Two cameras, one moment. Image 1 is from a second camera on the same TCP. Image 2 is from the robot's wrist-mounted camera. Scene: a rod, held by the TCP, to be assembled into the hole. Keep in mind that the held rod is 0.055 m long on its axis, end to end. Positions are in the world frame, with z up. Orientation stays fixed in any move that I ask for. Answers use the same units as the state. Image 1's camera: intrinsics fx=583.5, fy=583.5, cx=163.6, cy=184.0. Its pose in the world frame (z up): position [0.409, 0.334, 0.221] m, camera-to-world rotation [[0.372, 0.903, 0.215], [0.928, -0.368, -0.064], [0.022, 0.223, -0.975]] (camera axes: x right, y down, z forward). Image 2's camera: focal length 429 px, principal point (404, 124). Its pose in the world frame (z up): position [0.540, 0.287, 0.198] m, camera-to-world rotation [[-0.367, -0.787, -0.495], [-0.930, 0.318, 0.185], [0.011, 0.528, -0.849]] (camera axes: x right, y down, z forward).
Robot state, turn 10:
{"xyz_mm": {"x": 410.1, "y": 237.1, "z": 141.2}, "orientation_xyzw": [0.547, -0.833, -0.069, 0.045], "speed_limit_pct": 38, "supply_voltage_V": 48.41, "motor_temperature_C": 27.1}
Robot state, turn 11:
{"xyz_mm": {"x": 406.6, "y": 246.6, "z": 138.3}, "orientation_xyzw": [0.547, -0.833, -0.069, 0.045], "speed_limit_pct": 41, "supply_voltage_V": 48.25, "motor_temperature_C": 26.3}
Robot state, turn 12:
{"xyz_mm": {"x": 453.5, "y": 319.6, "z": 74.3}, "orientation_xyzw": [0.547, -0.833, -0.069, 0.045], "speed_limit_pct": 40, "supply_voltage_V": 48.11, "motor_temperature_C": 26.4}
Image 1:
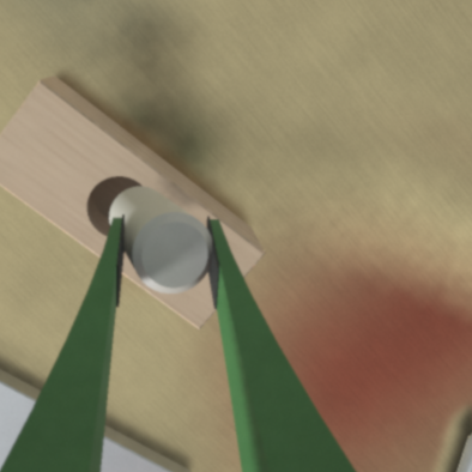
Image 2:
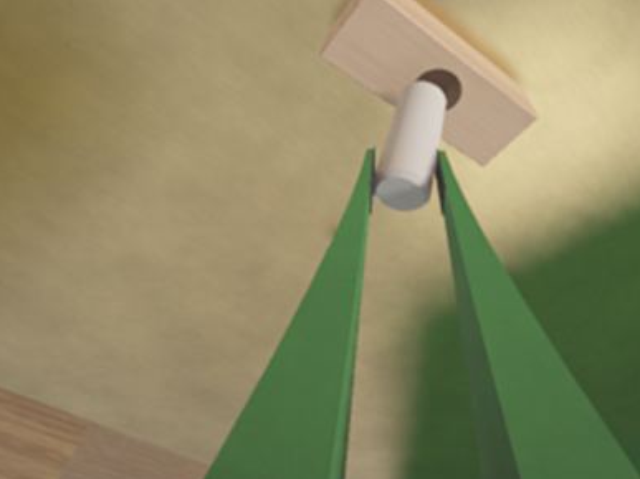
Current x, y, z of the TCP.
{"x": 453.5, "y": 319.6, "z": 74.3}
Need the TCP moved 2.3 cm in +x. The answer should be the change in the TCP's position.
{"x": 23.0, "y": 0.0, "z": 0.0}
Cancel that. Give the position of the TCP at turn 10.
{"x": 410.1, "y": 237.1, "z": 141.2}
